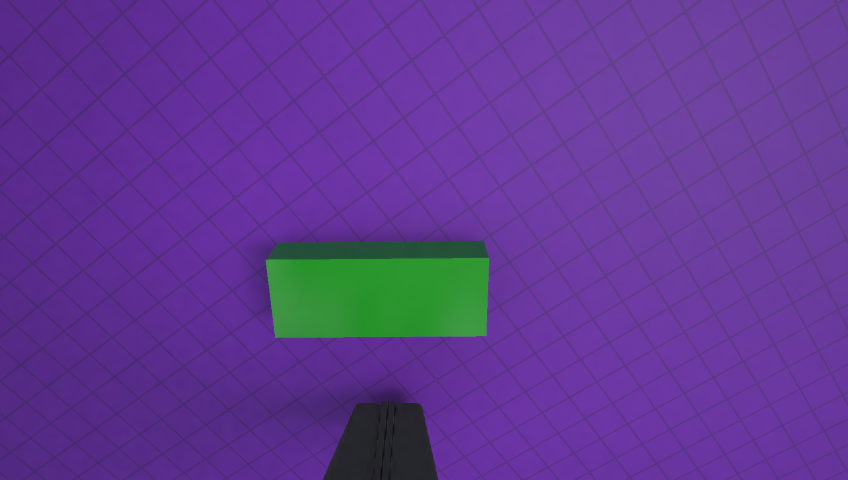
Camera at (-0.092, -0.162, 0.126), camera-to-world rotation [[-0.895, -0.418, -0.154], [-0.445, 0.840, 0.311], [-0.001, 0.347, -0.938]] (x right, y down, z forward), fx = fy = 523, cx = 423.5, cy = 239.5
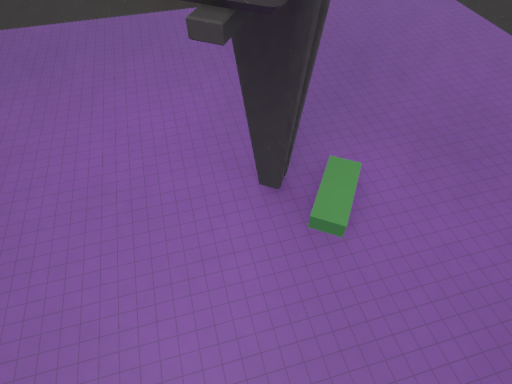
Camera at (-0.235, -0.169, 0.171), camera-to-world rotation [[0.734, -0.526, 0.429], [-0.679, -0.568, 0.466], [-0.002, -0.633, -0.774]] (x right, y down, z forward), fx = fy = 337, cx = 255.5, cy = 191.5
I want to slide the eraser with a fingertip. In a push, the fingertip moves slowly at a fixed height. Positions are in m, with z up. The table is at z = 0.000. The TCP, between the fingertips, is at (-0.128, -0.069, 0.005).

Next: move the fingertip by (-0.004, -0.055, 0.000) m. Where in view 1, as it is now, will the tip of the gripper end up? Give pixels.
(497, 264)

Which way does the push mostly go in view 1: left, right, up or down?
up

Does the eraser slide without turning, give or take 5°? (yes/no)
no

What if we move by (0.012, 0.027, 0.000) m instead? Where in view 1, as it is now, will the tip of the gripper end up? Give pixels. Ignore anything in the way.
(312, 471)

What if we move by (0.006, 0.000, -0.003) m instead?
(370, 405)

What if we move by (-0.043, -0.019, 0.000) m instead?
(555, 425)

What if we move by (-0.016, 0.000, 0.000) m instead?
(439, 439)

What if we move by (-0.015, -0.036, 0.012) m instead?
(503, 364)
